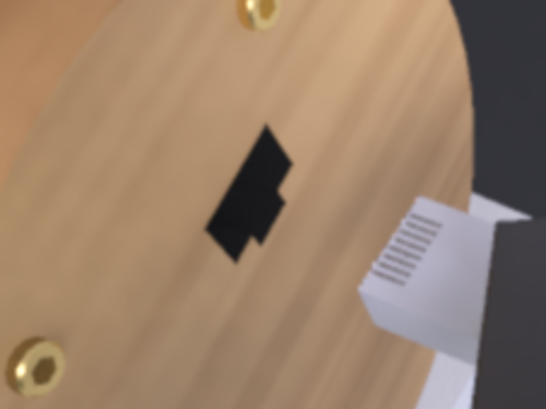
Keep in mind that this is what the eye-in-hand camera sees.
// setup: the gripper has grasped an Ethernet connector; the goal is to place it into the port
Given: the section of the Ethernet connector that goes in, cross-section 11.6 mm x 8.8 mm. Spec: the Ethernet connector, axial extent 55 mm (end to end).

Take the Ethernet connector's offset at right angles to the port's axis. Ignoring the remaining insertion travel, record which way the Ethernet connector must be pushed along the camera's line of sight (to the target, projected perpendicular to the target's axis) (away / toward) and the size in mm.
Toward, 5.7 mm
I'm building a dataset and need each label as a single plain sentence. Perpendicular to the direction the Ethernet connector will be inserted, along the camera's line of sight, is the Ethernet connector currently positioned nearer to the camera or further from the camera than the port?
It is positioned further from the camera.
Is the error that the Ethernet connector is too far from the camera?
Yes
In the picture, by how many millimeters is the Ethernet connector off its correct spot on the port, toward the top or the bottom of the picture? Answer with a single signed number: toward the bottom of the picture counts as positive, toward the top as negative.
+1.5 mm
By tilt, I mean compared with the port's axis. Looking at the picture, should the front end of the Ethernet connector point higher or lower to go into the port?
lower
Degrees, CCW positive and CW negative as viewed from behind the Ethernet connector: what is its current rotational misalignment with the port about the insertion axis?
-6°
